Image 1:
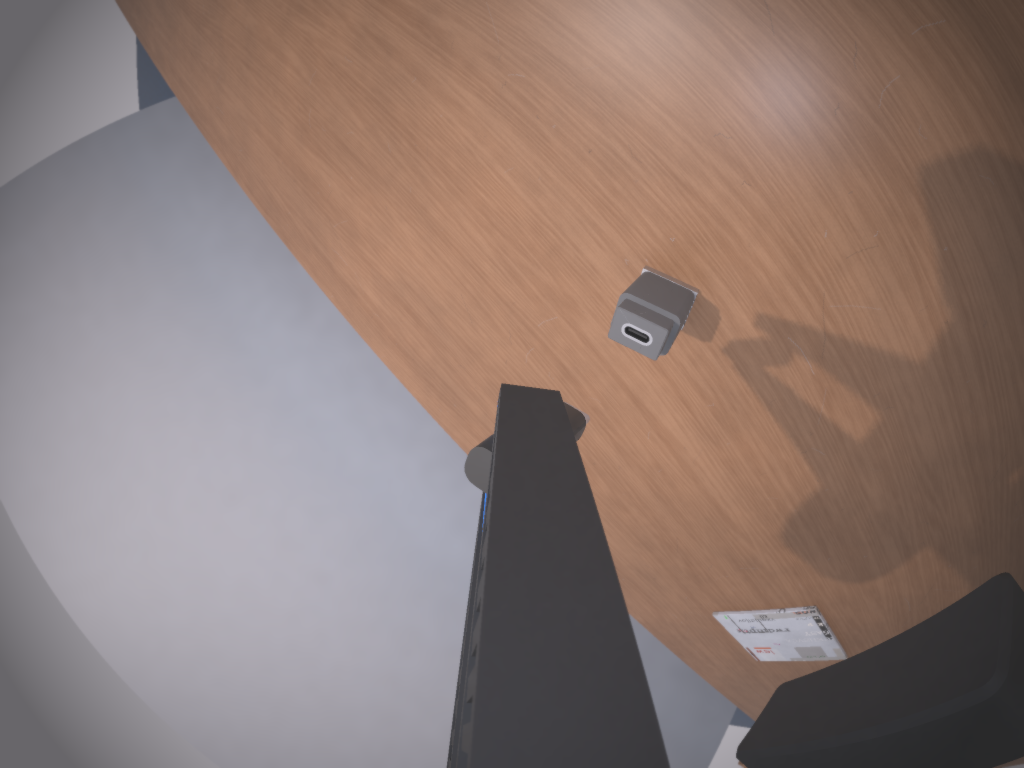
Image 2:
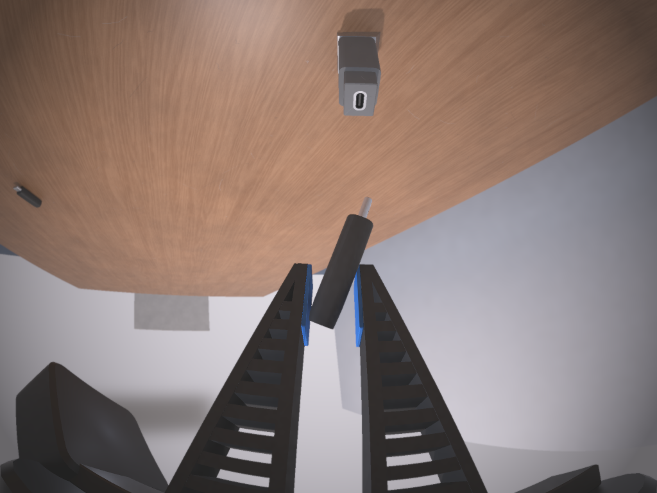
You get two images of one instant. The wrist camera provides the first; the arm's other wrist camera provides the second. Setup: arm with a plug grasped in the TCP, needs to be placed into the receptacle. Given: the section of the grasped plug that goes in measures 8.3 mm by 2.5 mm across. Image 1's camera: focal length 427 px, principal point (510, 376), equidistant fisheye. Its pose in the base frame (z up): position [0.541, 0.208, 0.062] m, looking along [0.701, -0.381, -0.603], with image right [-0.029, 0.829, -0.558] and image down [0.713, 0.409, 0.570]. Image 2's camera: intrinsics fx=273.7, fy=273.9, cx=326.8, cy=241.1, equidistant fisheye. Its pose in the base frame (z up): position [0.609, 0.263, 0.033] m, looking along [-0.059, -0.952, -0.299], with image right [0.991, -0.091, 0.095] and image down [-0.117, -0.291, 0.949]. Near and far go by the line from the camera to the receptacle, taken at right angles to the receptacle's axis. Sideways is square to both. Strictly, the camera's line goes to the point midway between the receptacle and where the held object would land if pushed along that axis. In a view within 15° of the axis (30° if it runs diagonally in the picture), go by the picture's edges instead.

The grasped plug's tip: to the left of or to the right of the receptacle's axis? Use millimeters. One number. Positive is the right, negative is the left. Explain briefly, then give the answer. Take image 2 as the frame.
Tip at (367, 202), receptacle at (359, 101)
Gap along the axis ≈ 44.4 mm
Pushed straight in, it lands at (361, 101)
Its miss has a component of 1.7 px to the right
Scale that way ≈ 2.56 px/mm
Offset = 1.7 / 2.56 = 0.7 mm
So: 0.7

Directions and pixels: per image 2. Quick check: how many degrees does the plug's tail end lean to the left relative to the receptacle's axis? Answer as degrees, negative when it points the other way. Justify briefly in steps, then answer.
Tip at (367, 202)
30 mm back along its center line: (332, 294)
If it were straight, that would be at (369, 300)
The difference has a component of 37.2 px to the left
At about 3.55 px/mm, that's 37.2 / 3.55 = 10.5 mm
Its tail end leans asin(10.5 / 30) = 20° that way, so its tip points to the right
So: 20

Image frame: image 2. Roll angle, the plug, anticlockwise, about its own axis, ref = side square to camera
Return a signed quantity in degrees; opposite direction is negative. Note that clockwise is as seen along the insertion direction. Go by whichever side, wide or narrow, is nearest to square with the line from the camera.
2
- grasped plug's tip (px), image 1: (575, 412)
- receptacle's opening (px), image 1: (636, 334)
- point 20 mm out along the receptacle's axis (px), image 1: (614, 363)
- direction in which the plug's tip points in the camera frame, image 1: [0.48, -0.19, 0.86]
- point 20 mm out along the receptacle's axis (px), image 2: (362, 139)
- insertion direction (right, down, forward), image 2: [0.02, -0.95, 0.30]
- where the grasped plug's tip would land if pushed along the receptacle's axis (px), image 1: (634, 335)

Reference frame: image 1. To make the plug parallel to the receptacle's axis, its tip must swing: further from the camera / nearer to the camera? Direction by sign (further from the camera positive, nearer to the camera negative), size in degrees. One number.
-20
